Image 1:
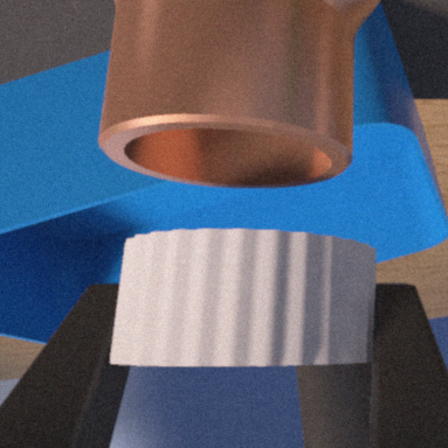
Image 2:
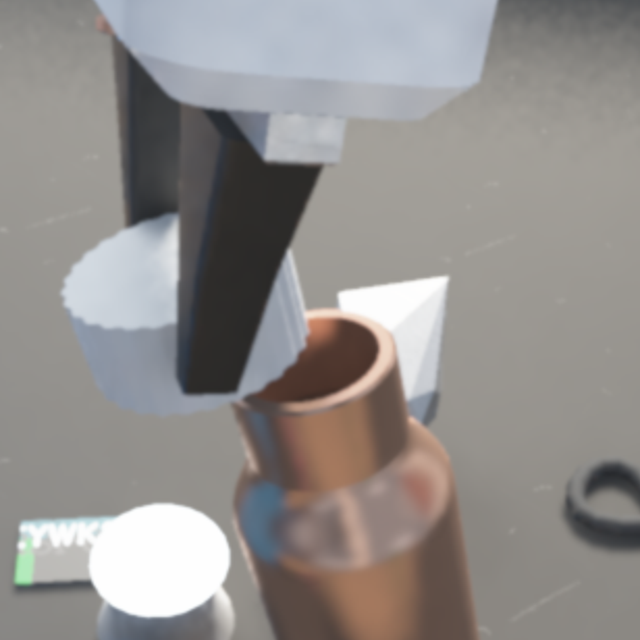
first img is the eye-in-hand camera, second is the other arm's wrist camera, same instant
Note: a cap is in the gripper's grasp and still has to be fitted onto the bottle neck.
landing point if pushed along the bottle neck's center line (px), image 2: (215, 389)

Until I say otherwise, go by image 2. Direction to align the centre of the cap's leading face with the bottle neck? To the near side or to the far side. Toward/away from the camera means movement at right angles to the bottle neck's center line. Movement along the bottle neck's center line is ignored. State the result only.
far side

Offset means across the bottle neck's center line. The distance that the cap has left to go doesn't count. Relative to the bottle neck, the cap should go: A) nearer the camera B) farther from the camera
B

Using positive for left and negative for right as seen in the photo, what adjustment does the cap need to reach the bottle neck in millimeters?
-17.6 mm
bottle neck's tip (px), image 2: (308, 357)

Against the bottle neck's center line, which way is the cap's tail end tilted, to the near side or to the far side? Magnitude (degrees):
far side, 1 degree
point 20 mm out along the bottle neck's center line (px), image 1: (220, 316)
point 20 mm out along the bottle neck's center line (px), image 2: (284, 262)
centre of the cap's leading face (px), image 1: (256, 249)
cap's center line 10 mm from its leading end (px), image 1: (252, 315)
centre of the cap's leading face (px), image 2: (201, 347)
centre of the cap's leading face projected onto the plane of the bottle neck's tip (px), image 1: (260, 192)
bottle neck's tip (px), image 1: (232, 161)

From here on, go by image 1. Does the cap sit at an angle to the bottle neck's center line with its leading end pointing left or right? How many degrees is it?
right, 1 degree

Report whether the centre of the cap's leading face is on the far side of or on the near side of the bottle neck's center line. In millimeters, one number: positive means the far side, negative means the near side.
17.2
